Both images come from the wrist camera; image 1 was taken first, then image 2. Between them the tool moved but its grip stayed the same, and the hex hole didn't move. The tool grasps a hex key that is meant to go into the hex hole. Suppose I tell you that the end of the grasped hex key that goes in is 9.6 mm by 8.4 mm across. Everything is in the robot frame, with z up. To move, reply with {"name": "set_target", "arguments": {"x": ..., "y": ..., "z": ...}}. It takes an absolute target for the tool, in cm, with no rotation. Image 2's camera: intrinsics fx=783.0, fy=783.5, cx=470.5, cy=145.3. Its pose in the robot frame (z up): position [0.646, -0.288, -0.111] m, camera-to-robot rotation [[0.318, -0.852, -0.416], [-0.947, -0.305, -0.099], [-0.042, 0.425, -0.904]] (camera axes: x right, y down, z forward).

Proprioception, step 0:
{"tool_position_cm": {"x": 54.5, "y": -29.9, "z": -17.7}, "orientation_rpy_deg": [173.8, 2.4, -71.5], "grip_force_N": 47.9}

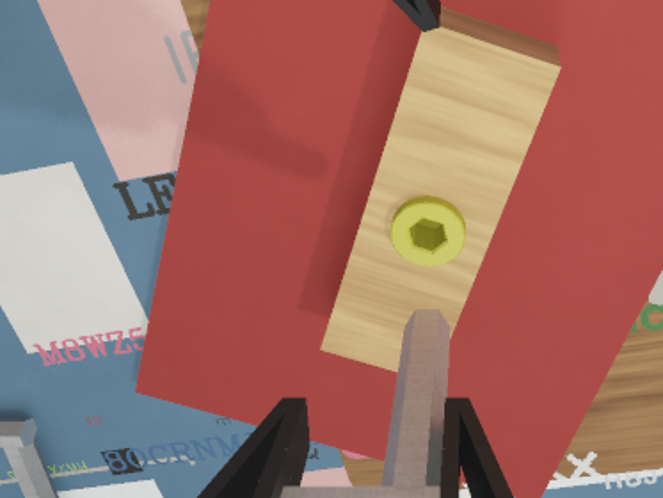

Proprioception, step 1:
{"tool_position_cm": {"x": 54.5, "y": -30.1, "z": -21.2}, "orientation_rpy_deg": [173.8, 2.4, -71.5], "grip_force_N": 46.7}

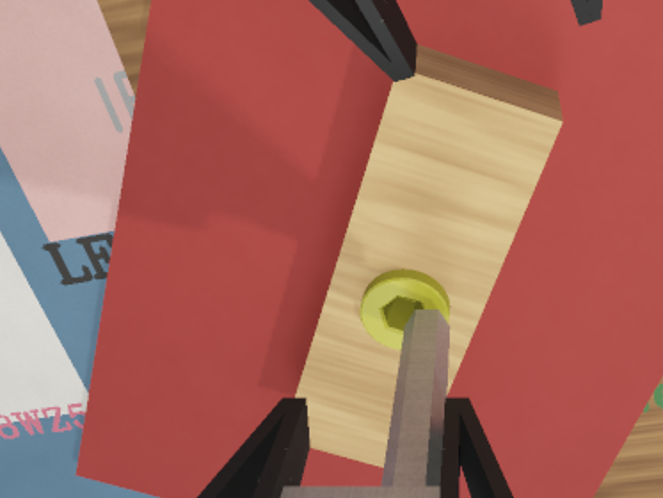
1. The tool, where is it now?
{"x": 54.5, "y": -30.1, "z": -21.2}
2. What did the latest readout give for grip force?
46.7 N
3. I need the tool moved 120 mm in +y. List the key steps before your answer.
Now at {"x": 54.5, "y": -30.1, "z": -21.2}
Move by {"x": 0.0, "y": 12.0, "z": 0.0}
x: 54.5 + 0.0 = 54.5
y: -30.1 + 12.0 = -18.1
z: -21.2 + 0.0 = -21.2
Final answer: {"name": "set_target", "arguments": {"x": 54.5, "y": -18.1, "z": -21.2}}
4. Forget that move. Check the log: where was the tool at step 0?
{"x": 54.5, "y": -29.9, "z": -17.7}
